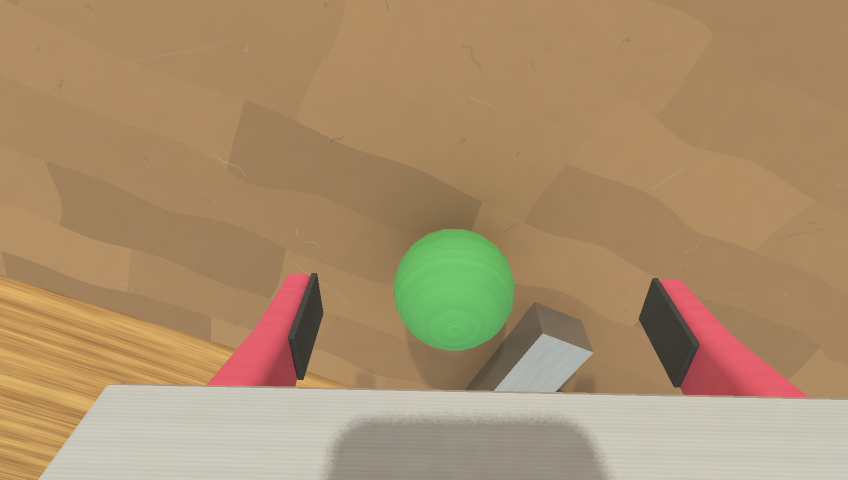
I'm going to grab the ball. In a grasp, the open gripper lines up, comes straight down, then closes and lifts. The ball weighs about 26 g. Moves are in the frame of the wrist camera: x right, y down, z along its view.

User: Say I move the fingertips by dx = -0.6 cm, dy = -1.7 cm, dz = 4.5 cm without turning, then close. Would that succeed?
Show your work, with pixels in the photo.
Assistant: Open fingertips: (330, 235) and (572, 239)
Their height above the table: 0.6 cm
Way in: clear.
The fingers overlap it by 3.7 cm from their tips.
Width at the pads: 4.1 cm
Once gripped, the pads press on it about 20° from head-on.
Weight: about 26 g
Center of mass: (453, 288), 1.2 cm horizontally from the middle of where it's gripped
The pads can hold that.
Answer: Yes

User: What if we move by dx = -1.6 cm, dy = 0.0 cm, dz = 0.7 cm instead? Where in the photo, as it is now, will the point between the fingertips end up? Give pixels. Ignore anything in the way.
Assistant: (425, 293)

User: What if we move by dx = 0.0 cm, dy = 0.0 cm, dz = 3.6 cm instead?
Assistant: (469, 283)

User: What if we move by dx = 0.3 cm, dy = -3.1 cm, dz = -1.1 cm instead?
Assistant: (500, 182)

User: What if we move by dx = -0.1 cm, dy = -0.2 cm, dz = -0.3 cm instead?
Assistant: (478, 288)
